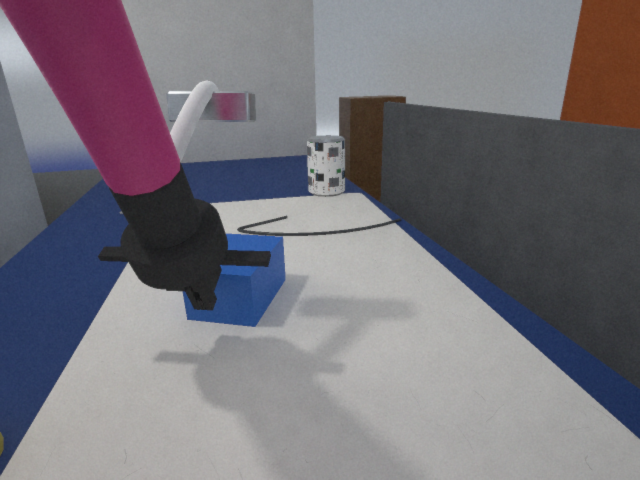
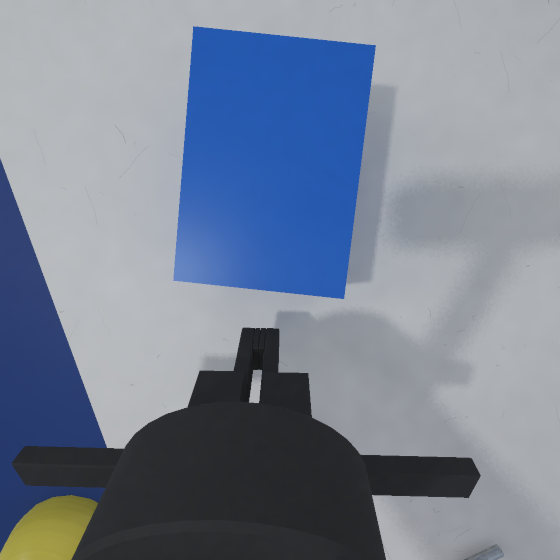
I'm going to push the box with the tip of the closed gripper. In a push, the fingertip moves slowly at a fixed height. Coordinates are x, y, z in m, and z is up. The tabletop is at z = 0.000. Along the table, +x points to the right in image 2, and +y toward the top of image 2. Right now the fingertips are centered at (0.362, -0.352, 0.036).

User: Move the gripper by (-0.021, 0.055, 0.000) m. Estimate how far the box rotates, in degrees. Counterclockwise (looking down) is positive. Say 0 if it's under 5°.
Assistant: -19

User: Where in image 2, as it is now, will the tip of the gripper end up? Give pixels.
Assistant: (214, 219)
